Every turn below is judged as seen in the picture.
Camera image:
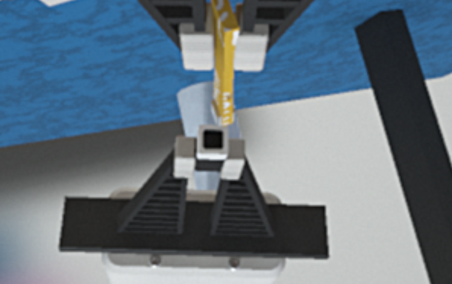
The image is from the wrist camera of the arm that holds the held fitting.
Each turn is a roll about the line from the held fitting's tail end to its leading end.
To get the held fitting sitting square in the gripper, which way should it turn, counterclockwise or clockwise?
Clockwise
